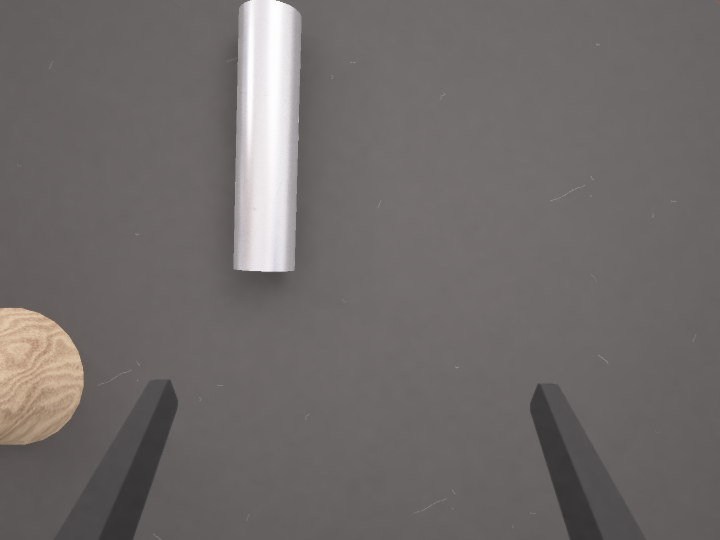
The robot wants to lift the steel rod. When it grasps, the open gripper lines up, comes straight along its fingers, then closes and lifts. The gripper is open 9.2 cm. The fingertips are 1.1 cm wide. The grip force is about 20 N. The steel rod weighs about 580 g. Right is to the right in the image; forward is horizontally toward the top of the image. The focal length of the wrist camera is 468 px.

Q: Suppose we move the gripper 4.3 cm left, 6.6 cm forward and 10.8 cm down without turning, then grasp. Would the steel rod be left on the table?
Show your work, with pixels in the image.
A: Open fingertips: [168, 185] and [360, 187]
Their height above the table: 1.0 cm
Way in: clear.
The fingers overlap it by 2.6 cm from their tips.
Width at the pads: 2.8 cm
Once gripped, the pads press on it head-on.
Weight: about 580 g
Center of mass: [267, 144]
The pads can hold that.
Answer: No

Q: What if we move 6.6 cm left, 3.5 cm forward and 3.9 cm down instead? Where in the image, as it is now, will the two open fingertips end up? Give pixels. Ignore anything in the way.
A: [18, 252] and [294, 256]

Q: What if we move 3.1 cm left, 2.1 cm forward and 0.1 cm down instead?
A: [53, 308] and [414, 312]

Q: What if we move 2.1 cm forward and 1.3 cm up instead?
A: [150, 316] and [556, 320]

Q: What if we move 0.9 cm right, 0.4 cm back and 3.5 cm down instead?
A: [242, 368] and [519, 371]

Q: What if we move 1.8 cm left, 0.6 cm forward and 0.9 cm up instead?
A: [83, 379] and [475, 383]
